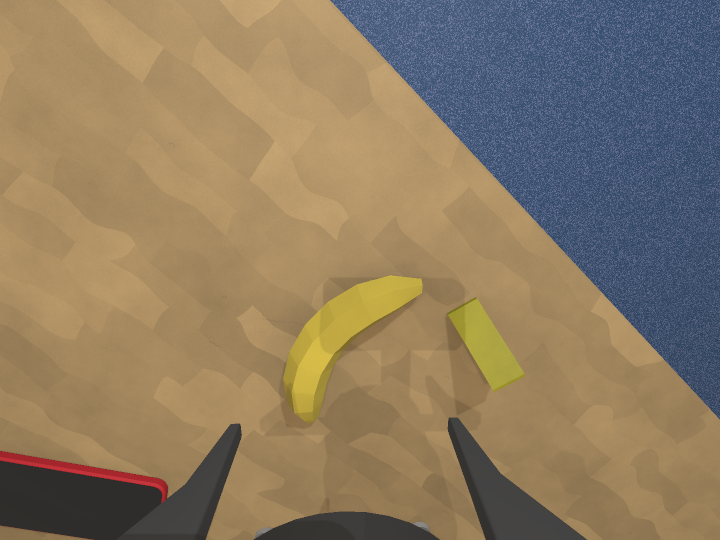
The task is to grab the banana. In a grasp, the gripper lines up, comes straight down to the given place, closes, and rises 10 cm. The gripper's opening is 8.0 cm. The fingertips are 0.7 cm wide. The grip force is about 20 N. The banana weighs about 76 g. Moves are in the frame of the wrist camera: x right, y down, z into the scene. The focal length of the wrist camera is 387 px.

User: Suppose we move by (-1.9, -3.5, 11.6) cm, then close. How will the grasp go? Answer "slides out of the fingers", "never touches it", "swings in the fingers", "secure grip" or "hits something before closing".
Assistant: hits something before closing
